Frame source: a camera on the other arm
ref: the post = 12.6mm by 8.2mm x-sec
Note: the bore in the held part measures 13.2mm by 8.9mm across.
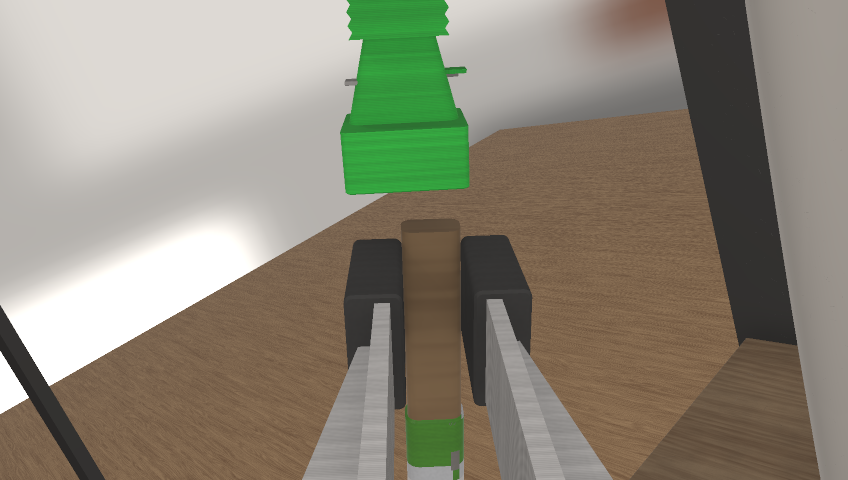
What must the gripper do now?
Shift the held part 4.6 mm right. Then guide it straight on.
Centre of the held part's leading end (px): (407, 178)
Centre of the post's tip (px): (430, 225)
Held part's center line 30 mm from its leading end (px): (398, 26)
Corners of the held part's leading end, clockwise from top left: (351, 168), (461, 162), (470, 188), (345, 195)
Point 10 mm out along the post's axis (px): (429, 180)
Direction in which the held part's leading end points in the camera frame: [0.05, 0.93, 0.36]

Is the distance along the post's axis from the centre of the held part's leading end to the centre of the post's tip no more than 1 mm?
No
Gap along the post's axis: 10.5 mm
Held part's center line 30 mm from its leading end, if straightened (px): (402, 26)
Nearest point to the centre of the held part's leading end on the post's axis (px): (429, 177)
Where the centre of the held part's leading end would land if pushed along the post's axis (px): (408, 226)
